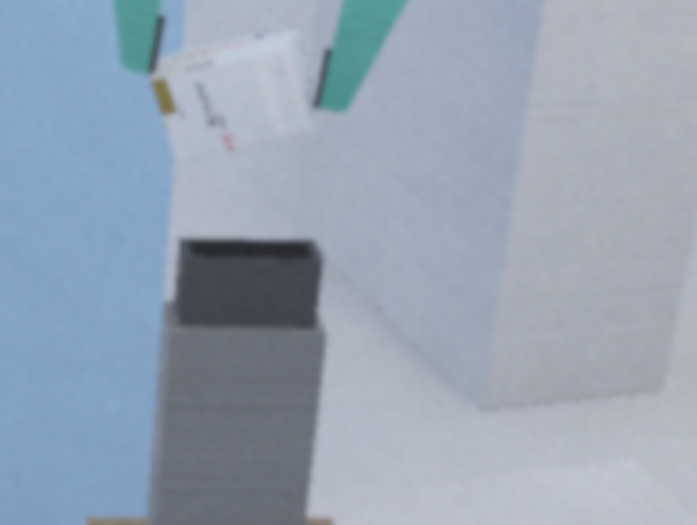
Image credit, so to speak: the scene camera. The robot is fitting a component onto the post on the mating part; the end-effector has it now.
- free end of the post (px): [250, 248]
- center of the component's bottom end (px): [249, 134]
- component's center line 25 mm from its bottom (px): [225, 59]
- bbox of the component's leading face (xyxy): [176, 106, 321, 162]
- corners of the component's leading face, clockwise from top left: [186, 136], [321, 106], [314, 132], [176, 162]
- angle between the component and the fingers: 27 degrees
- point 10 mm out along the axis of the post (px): [253, 216]
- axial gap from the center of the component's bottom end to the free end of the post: 18 mm
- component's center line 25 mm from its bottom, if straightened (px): [256, 55]
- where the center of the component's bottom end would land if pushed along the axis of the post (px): [244, 189]
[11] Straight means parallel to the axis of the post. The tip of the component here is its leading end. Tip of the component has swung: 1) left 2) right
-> 2
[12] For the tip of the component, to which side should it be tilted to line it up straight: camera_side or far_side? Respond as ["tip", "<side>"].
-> ["tip", "camera_side"]
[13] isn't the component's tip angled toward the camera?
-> no
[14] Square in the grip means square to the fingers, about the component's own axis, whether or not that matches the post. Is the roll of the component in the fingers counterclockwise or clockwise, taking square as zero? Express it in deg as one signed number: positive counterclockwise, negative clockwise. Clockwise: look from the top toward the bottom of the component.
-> -2
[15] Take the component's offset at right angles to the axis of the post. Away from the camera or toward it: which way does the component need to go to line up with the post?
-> toward
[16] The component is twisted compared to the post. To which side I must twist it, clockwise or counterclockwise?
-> Counterclockwise
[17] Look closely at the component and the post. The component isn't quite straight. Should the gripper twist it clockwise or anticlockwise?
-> anticlockwise
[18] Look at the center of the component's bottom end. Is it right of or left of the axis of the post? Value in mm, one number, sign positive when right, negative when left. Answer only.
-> -4
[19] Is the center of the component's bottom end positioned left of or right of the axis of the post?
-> left
